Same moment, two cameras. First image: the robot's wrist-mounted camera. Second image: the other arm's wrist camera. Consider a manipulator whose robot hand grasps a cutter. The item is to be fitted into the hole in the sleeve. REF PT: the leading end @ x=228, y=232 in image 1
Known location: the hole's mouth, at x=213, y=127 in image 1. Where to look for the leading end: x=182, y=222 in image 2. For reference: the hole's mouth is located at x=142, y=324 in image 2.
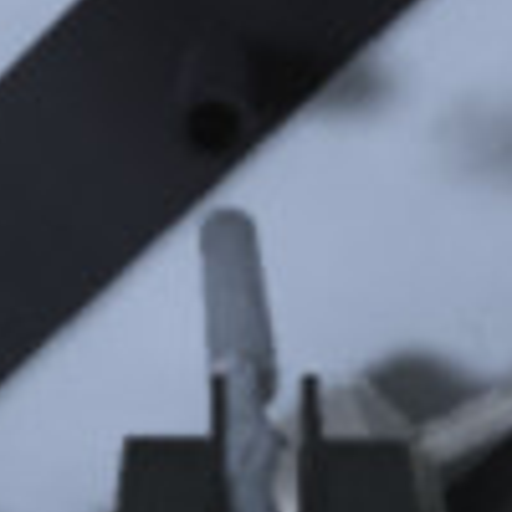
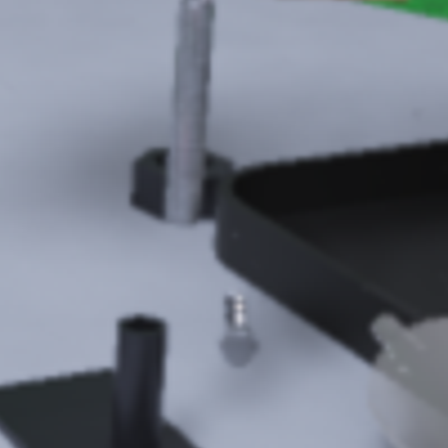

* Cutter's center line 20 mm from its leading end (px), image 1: x=237, y=318
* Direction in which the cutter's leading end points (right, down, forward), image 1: [-0.02, -0.38, 0.93]
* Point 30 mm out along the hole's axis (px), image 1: x=207, y=234

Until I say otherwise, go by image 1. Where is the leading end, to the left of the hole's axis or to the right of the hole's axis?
Right

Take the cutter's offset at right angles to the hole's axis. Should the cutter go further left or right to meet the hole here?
left

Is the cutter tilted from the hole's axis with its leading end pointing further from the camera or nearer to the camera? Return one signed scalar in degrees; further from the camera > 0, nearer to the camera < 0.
1
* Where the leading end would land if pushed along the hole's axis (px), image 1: x=229, y=173

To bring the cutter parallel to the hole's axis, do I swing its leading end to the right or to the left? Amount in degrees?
3 degrees right
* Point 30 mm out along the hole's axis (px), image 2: x=153, y=133

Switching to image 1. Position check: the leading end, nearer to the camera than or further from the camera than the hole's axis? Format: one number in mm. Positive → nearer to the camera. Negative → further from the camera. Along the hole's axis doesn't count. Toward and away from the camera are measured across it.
-5

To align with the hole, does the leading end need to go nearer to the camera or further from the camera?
Nearer
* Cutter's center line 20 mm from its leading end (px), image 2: x=191, y=88
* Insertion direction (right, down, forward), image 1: [0.02, -0.39, 0.92]
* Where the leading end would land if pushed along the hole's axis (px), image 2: x=175, y=326

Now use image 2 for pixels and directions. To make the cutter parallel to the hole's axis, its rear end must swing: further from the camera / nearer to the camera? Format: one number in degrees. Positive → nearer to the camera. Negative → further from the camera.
3

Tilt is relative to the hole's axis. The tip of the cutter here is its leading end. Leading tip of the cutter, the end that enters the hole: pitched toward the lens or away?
Toward the lens
